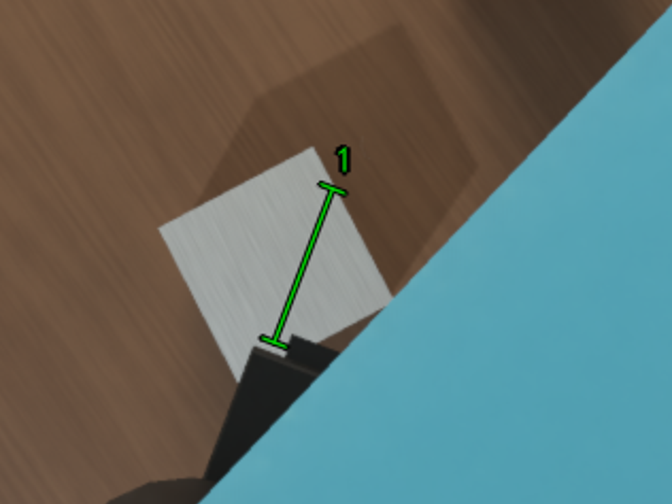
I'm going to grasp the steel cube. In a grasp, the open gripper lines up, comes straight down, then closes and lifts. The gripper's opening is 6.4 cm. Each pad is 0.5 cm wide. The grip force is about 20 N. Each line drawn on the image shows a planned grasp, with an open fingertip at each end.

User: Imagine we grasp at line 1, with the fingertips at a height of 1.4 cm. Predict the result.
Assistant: A finger hits the steel cube on the way in.
